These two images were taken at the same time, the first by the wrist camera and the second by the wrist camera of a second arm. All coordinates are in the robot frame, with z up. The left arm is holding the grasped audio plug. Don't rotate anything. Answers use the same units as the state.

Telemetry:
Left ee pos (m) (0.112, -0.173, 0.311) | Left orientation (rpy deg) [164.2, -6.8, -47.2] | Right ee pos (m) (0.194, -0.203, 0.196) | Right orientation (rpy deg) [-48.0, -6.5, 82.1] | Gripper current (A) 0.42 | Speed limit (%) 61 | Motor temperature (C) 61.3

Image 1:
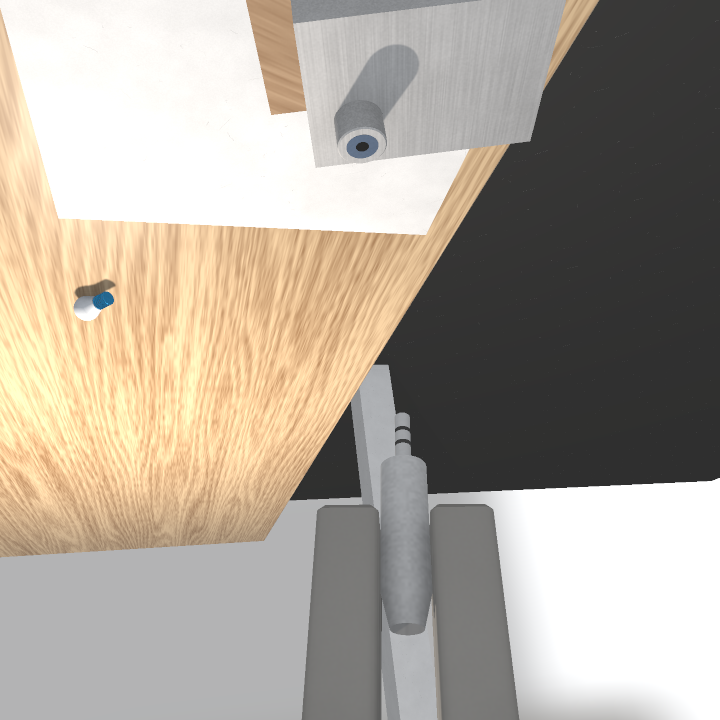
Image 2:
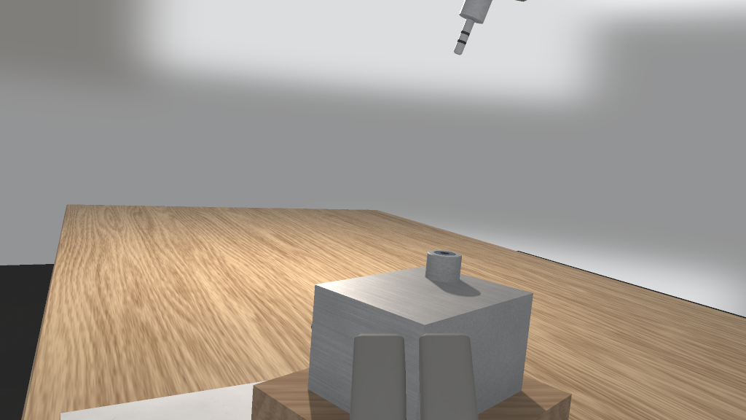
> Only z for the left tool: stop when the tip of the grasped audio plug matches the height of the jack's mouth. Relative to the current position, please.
(0.000, 0.000, -0.080)
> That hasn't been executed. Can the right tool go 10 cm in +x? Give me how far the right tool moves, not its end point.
(0.100, 0.000, 0.000)
